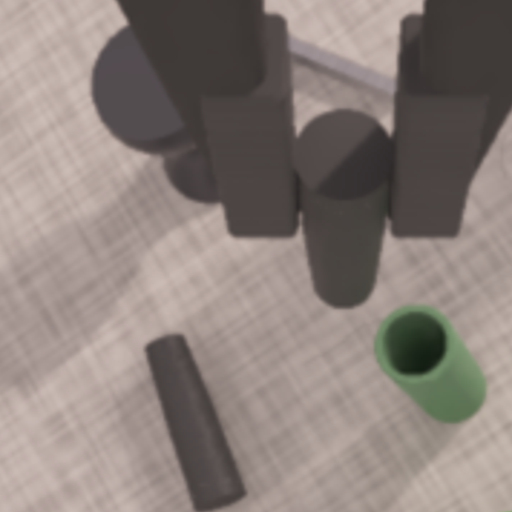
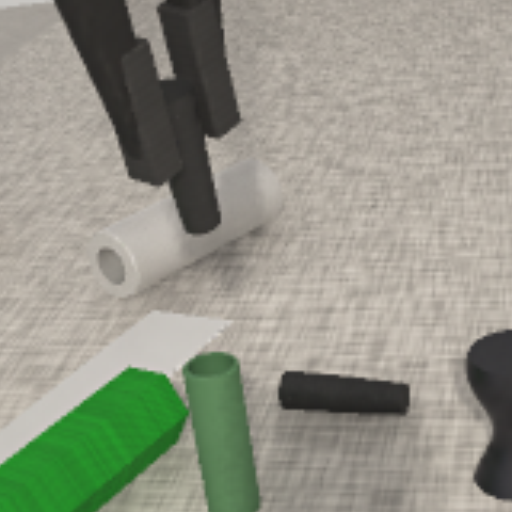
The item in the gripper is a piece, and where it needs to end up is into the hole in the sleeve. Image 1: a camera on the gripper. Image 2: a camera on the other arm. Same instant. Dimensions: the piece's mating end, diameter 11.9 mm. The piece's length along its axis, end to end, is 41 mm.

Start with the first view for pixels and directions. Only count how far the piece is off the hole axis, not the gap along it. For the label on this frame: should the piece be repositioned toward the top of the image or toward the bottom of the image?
Bottom

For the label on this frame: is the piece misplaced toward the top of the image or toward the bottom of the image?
Top

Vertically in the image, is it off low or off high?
High

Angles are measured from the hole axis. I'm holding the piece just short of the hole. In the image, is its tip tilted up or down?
Down

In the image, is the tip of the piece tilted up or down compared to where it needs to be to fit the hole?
down

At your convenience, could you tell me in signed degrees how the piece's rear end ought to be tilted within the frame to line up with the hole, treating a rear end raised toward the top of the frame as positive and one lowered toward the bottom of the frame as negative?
-6.6°

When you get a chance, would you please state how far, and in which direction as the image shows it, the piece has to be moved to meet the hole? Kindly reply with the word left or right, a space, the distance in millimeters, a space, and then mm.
right 3.8 mm

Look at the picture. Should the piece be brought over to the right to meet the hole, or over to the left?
right

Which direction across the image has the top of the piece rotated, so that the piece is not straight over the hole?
Right

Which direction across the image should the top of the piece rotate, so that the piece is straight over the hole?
Left

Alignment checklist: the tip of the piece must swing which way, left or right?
right
